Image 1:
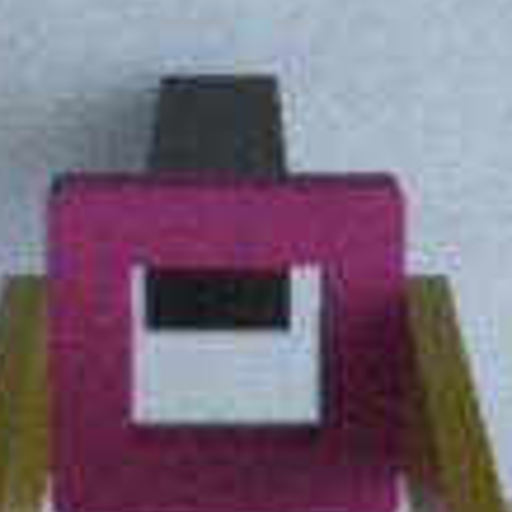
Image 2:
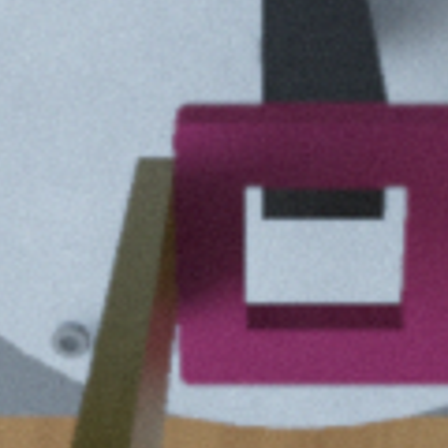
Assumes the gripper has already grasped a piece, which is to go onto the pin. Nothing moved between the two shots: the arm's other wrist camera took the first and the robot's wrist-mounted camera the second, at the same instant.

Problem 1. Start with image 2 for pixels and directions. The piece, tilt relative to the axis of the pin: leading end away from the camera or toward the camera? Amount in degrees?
0°

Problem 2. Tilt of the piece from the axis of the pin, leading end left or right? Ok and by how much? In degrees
0°

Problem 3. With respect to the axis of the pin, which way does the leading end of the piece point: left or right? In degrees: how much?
0°

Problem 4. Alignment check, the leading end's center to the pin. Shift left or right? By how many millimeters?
0.8 mm right
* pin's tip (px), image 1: (217, 263)
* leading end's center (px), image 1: (225, 335)
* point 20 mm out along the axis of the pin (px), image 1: (216, 336)
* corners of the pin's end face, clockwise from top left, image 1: (142, 193), (291, 193), (290, 332), (144, 332)
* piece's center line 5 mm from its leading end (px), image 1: (225, 355)
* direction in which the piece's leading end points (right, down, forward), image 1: [0.00, -0.20, 0.98]
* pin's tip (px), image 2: (324, 165)
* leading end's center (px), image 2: (324, 235)
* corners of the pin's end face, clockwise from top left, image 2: (262, 107), (390, 107), (384, 220), (262, 220)
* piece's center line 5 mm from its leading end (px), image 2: (326, 258)
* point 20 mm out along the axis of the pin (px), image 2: (332, 246)
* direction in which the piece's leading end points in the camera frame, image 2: [0.00, -0.45, 0.89]
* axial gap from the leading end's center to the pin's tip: 18.5 mm
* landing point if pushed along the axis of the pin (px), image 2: (317, 161)
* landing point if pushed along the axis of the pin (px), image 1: (225, 268)
